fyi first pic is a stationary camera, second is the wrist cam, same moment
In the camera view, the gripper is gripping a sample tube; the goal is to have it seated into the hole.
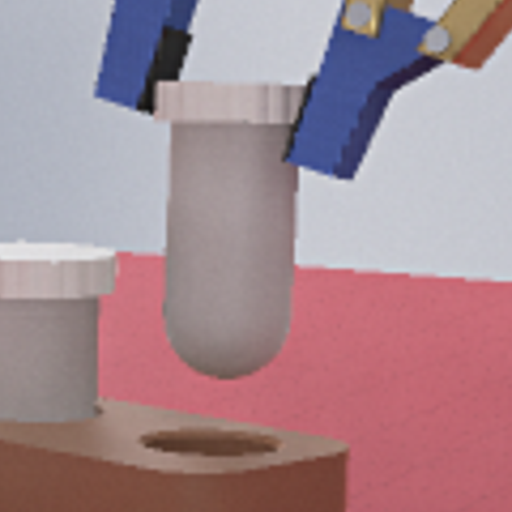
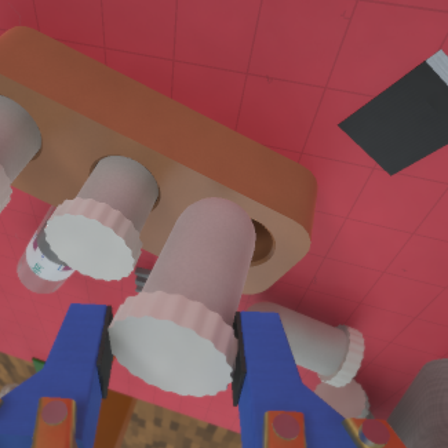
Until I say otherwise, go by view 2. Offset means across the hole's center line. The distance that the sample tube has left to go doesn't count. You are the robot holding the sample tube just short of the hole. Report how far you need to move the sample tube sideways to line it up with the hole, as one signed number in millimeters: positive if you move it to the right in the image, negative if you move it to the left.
+7.0 mm
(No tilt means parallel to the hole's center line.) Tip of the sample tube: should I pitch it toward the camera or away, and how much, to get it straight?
Toward, 5.1°
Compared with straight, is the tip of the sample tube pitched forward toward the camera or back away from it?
The tip is pitched back away from the camera.
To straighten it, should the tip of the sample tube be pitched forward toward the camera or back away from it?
The tip should be pitched forward toward the camera.
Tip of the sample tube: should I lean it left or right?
Left.
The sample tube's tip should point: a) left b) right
a
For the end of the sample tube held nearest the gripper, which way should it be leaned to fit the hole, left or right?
right
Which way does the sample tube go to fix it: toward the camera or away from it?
Away from the camera, 19.6 mm.
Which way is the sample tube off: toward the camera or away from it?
Toward the camera, 19.6 mm.
